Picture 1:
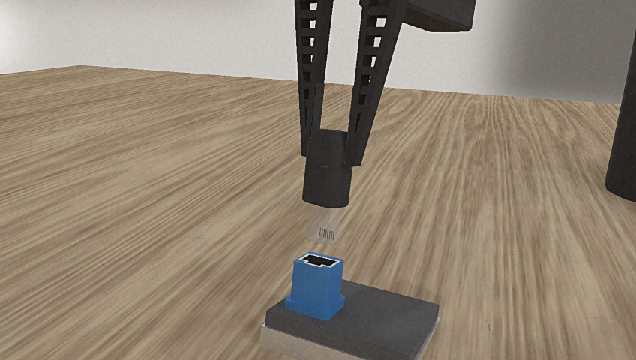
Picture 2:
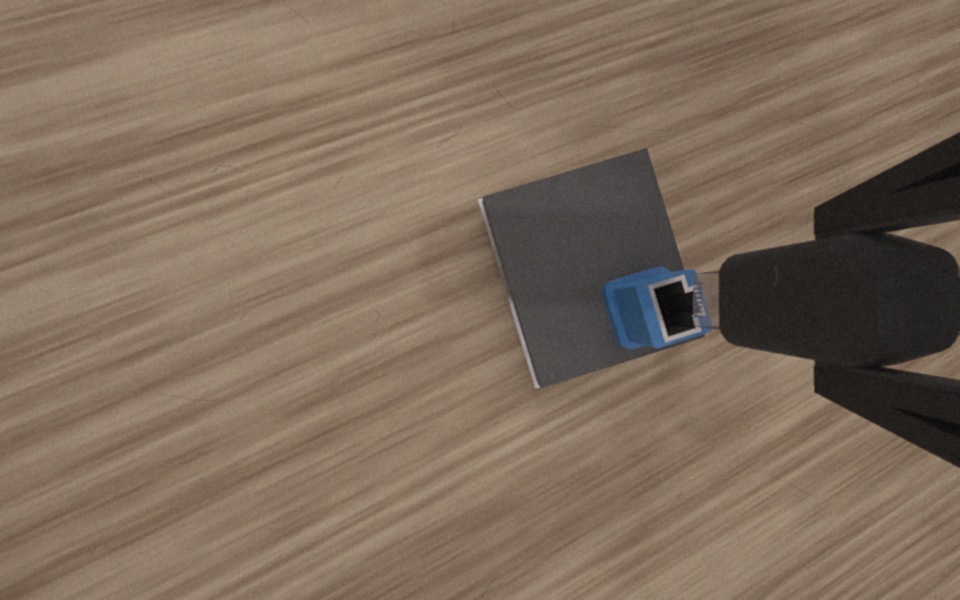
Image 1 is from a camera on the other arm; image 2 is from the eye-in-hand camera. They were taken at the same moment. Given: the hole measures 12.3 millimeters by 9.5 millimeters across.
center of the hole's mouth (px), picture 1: [319, 260]
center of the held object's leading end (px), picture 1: [320, 240]
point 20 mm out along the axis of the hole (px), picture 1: [324, 212]
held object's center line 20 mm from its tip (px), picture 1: [326, 190]
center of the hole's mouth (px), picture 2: [674, 308]
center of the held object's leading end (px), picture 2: [707, 299]
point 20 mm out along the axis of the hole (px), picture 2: [726, 309]
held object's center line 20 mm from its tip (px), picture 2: [772, 299]
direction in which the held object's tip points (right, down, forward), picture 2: [0.00, 0.00, 1.00]
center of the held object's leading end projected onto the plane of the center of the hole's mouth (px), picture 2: [685, 300]
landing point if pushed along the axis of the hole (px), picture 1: [318, 262]

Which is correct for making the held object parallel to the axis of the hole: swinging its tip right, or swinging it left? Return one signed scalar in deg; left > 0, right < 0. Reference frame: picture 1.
-0.5

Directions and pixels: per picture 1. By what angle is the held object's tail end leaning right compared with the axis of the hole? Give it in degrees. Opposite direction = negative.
0.5

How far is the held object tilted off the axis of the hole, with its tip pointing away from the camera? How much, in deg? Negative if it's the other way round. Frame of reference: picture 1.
-1.6

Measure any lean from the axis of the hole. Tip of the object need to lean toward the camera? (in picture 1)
No

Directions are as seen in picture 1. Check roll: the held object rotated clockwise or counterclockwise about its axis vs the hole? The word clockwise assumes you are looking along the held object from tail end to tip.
clockwise

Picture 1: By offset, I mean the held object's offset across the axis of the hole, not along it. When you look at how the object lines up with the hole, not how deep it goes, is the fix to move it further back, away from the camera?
Yes

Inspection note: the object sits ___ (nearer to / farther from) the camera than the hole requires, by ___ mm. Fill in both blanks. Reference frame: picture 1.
Nearer to, 3.2 mm

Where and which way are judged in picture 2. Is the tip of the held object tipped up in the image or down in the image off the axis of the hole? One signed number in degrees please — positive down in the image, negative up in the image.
-0.6
